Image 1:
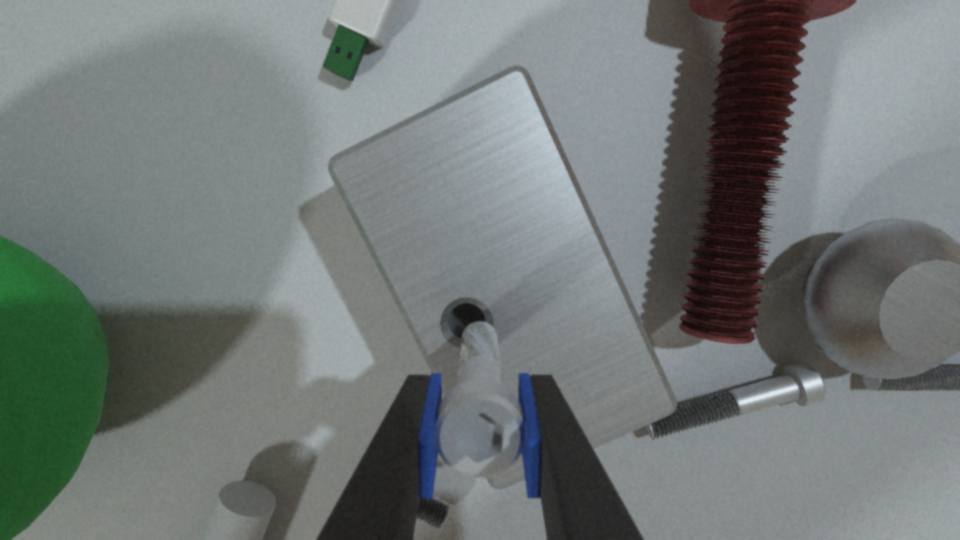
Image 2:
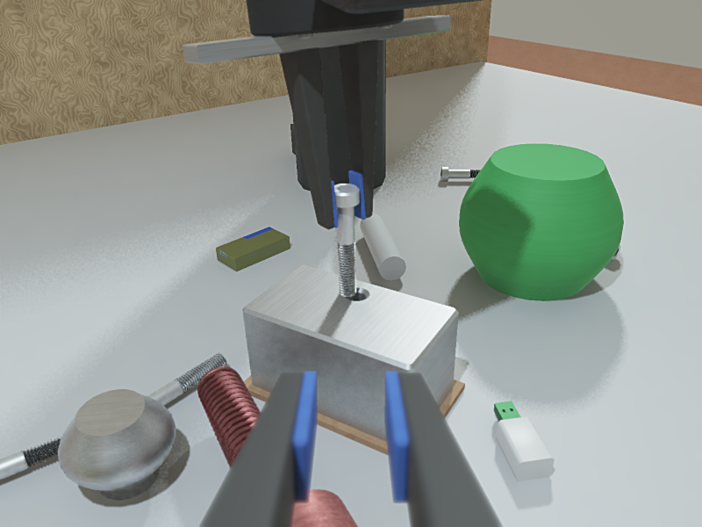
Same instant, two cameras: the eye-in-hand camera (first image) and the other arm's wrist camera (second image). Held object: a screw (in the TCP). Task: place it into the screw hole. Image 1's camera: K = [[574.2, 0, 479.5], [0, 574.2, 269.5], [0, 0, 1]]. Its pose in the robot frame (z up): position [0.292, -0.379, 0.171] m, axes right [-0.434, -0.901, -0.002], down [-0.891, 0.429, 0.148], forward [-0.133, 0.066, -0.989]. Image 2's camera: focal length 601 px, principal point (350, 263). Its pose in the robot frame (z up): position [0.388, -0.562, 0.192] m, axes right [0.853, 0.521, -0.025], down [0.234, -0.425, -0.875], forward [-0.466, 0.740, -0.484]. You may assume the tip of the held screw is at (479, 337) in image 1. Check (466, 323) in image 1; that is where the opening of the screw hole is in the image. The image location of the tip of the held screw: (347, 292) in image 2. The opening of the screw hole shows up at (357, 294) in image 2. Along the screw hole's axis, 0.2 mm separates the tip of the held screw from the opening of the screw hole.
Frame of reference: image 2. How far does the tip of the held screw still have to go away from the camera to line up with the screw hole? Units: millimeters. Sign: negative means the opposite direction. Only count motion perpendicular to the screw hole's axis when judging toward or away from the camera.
-1.3
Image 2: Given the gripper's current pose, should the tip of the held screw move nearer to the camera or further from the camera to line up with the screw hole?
nearer
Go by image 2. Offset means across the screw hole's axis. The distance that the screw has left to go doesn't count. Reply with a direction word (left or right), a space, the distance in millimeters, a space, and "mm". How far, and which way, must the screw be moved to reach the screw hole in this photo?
right 4.2 mm
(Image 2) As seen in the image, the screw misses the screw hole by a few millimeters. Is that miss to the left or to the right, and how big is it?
To the left, 4.2 mm
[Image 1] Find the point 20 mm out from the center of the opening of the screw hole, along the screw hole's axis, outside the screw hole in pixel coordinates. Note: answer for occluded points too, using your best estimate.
(464, 348)
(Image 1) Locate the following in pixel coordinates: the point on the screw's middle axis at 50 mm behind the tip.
(480, 433)
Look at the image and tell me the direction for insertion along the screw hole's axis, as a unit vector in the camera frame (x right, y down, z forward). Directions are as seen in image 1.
[0.00, -0.15, 0.99]
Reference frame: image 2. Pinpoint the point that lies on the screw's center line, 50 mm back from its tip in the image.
(344, 191)
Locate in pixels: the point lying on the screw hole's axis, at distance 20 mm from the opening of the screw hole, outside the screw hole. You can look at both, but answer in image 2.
(356, 255)
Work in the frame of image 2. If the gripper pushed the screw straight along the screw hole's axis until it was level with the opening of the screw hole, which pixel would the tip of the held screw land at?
(347, 293)
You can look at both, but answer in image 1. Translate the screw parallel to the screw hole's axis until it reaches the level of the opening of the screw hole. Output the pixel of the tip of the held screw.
(479, 337)
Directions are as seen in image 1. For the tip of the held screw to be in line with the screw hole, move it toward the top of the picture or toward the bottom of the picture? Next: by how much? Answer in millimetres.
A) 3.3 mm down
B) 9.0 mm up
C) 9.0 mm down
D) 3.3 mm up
D
